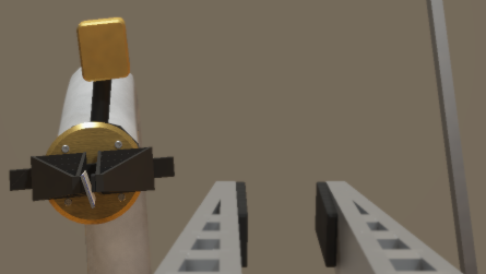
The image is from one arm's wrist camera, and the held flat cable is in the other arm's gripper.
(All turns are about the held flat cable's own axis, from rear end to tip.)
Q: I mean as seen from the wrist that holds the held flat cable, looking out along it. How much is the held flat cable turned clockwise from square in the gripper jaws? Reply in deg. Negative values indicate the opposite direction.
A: 16
